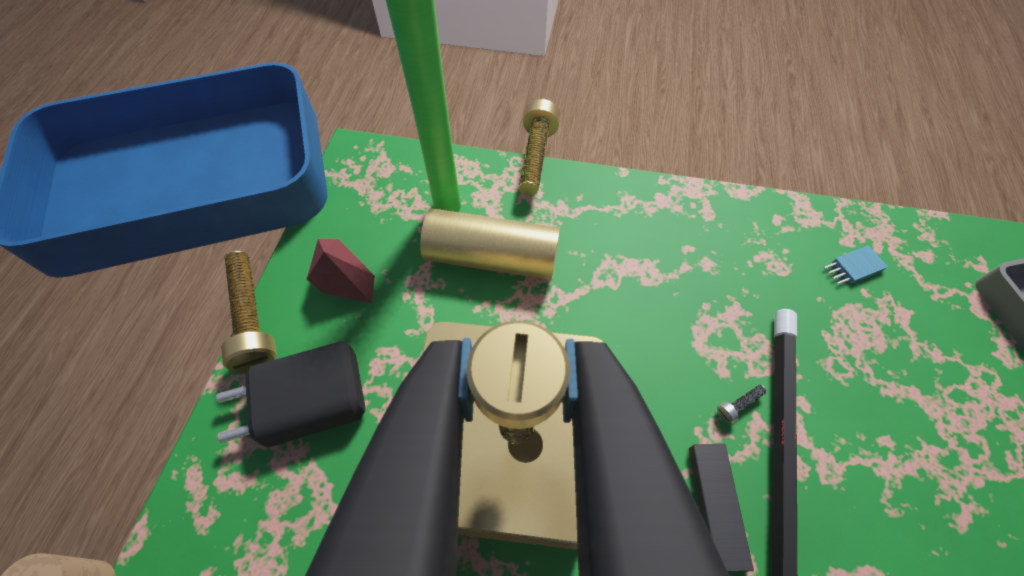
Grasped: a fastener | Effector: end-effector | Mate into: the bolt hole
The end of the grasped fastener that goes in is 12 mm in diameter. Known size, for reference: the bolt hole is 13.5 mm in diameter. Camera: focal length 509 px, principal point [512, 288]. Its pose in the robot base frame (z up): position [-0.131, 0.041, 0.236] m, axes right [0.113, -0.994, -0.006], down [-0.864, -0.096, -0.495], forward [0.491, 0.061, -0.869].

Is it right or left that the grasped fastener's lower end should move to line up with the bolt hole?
Right
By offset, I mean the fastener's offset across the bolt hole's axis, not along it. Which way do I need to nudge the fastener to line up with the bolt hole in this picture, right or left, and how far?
Right, 3.4 mm
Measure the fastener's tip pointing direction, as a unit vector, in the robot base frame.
[0.05, 0.01, -1.00]
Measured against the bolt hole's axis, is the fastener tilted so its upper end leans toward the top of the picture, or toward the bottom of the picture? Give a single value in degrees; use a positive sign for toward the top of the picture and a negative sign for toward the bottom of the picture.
-3
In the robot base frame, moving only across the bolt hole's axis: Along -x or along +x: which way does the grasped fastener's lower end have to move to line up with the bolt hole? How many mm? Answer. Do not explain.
+x, 0.7 mm
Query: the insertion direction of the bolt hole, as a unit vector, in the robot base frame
[0.00, 0.00, -1.00]
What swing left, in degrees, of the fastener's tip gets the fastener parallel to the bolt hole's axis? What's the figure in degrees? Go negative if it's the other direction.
0
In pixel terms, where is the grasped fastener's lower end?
[516, 425]
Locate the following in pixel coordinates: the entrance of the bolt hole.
[525, 444]
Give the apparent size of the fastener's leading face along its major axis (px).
35 px
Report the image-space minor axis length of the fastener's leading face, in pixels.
35 px
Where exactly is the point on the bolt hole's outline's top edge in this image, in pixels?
[525, 426]
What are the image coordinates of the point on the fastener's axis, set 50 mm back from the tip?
[517, 383]
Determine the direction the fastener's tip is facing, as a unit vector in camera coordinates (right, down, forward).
[0.00, 0.45, 0.89]
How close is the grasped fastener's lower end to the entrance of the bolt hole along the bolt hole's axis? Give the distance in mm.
Unclear from nearly end-on: about 20 to 41 mm. A side view would help.
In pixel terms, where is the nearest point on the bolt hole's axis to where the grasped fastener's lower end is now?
[526, 424]
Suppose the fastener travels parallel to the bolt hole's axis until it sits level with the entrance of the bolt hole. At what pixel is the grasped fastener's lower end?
[516, 445]
